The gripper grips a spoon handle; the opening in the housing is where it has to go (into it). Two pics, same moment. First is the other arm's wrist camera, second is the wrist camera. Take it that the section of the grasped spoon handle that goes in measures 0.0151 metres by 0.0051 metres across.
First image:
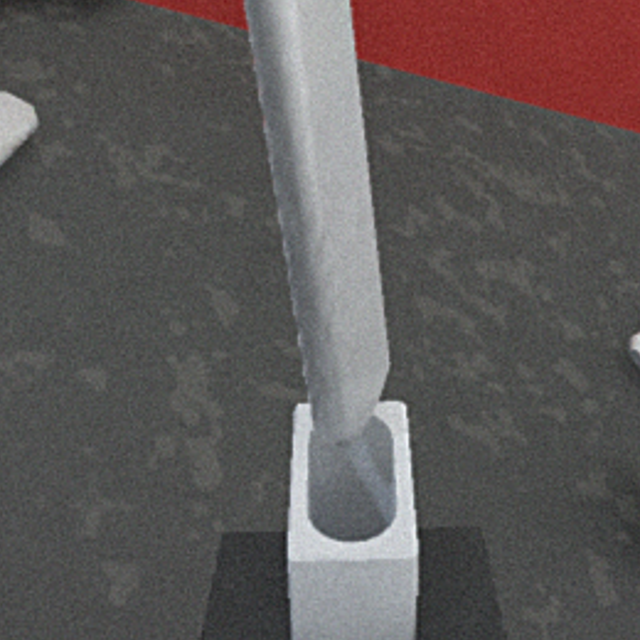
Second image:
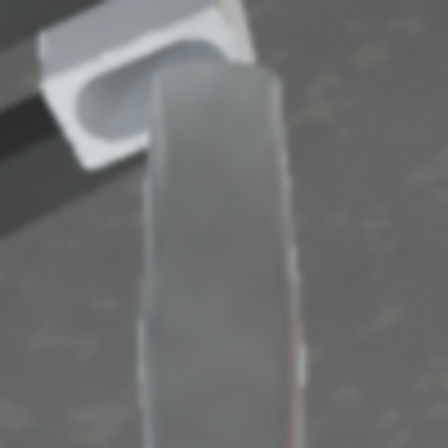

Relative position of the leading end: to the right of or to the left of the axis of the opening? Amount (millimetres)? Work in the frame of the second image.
right, 8 mm

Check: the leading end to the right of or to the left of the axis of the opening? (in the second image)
right

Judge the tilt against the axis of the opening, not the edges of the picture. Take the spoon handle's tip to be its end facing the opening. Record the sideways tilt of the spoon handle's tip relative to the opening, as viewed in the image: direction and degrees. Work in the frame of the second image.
Right, 4°

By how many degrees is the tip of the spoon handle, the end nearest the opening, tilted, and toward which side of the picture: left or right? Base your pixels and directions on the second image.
4° to the right

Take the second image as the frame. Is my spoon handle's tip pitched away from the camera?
Yes.

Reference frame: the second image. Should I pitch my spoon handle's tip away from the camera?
No.

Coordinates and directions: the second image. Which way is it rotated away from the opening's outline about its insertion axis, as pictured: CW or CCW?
CW

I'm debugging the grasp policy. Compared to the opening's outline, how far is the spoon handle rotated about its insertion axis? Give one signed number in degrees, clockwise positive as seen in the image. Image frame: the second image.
24°

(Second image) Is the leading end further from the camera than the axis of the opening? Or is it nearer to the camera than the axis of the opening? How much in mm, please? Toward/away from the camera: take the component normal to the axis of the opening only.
nearer, 1 mm

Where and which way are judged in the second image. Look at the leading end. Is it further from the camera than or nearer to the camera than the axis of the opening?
nearer
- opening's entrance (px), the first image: (351,471)
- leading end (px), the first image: (355,419)
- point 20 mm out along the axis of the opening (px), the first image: (349,328)
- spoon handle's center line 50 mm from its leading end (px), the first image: (305,42)
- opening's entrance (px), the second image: (152,90)
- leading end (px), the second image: (214,71)
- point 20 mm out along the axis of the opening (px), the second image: (164,178)
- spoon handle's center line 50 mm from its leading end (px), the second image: (219,292)
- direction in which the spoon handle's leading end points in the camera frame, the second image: [-0.01, -0.35, 0.94]
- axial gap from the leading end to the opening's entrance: 1 mm
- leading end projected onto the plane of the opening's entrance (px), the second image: (214,68)
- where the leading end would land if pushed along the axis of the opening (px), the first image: (356,422)

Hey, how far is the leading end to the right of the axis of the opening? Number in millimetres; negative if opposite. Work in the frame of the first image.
1

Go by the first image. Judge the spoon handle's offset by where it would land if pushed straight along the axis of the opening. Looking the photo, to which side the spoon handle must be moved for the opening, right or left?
Left
